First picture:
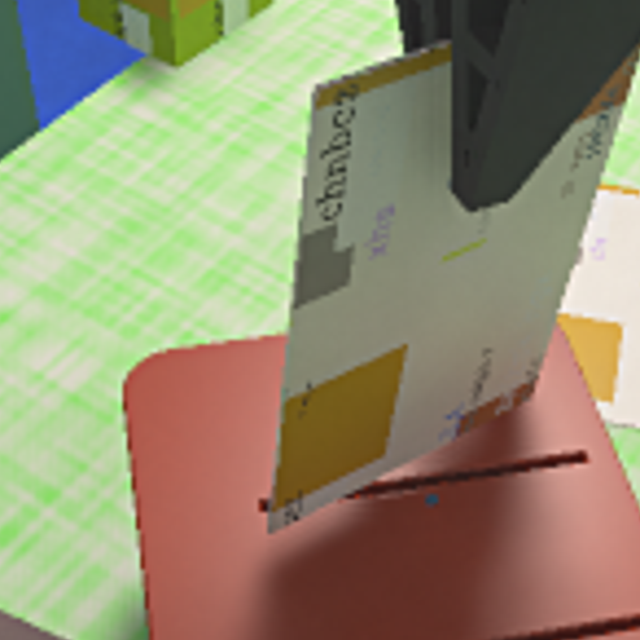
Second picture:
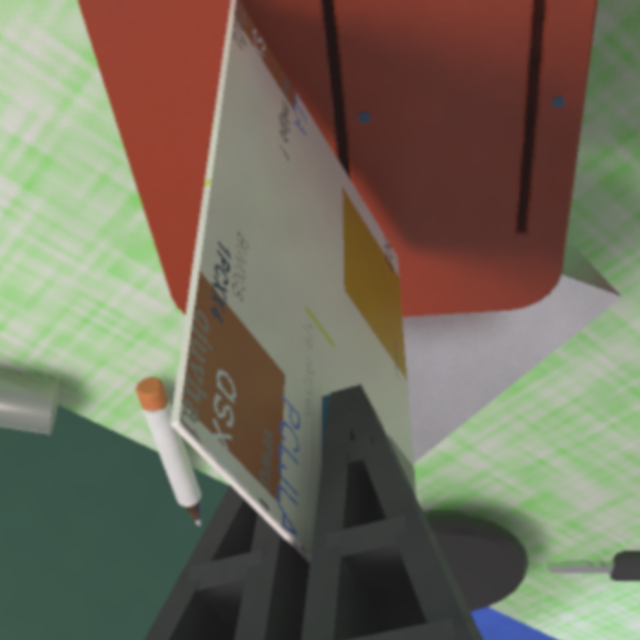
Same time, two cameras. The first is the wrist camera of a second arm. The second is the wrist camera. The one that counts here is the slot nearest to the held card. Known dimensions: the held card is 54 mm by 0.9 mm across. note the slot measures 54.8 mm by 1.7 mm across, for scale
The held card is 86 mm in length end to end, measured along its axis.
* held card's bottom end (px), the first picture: (405, 462)
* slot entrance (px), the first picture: (425, 480)
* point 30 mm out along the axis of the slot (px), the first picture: (438, 358)
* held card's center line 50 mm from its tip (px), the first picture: (455, 242)
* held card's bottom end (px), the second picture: (323, 141)
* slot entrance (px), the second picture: (339, 118)
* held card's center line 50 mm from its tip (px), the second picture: (323, 346)
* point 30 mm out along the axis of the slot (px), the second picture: (338, 241)
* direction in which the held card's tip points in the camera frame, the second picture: [0.00, -0.76, 0.65]
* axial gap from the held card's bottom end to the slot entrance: 1.9 mm
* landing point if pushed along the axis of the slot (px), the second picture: (323, 134)
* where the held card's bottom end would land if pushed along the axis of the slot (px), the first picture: (405, 469)

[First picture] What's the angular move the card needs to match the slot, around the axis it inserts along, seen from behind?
24 degrees clockwise

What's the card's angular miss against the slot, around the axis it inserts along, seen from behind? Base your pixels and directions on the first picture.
24 degrees counterclockwise

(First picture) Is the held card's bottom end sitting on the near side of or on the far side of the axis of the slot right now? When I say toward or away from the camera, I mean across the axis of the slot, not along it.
far side

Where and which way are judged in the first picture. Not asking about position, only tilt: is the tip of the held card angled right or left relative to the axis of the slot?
left

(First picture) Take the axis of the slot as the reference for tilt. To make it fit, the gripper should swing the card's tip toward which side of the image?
Right

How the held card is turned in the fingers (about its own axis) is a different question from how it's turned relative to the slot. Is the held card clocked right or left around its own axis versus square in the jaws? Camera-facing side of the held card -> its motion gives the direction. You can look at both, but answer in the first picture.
right

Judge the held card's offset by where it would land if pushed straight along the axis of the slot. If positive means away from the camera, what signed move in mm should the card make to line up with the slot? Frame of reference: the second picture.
-3.1 mm

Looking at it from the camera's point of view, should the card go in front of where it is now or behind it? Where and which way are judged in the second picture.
front
